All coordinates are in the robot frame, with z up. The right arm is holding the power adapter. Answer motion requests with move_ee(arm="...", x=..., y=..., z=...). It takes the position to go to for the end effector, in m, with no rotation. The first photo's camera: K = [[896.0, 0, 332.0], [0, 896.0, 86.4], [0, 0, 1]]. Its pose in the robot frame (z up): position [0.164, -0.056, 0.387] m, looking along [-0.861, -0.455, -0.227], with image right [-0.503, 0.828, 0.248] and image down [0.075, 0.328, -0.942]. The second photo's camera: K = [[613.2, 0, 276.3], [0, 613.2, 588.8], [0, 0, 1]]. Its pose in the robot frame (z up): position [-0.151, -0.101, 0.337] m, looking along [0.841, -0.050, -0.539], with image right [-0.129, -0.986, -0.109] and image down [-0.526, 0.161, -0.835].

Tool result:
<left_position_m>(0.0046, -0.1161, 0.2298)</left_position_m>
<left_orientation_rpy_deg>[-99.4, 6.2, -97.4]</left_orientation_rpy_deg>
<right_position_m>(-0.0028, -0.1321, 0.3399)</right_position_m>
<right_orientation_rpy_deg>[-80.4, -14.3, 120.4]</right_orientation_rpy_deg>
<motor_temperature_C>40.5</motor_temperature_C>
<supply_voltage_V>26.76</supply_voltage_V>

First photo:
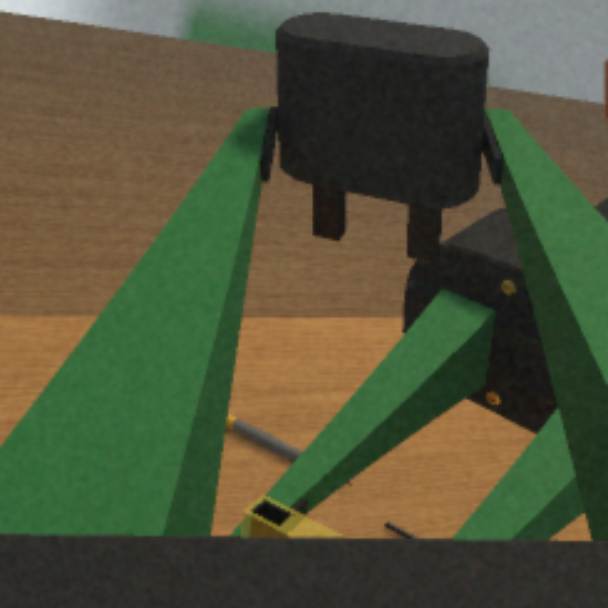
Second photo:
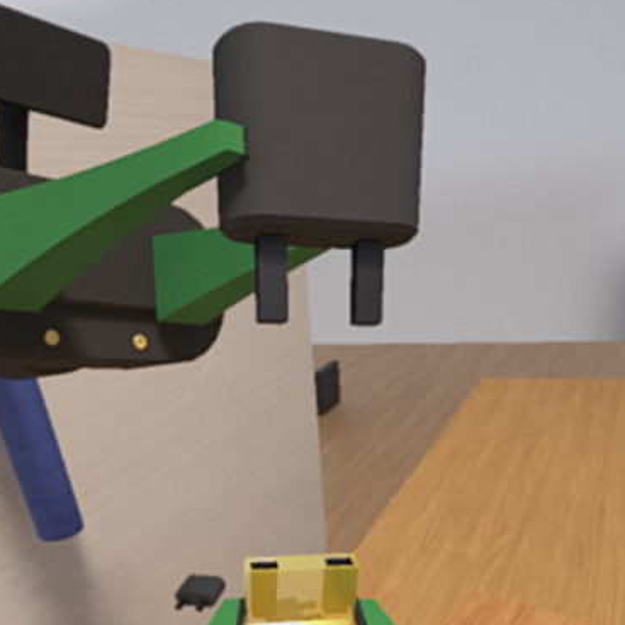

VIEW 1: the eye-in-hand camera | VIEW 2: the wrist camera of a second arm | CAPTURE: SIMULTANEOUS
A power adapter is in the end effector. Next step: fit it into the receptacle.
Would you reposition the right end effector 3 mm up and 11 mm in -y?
move_ee(arm="right", x=-0.0028, y=-0.1431, z=0.3429)
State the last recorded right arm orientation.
[-80.4, -14.3, 120.4]
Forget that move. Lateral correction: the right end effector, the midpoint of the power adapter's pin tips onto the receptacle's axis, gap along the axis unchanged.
move_ee(arm="right", x=0.0058, y=-0.1322, z=0.3400)
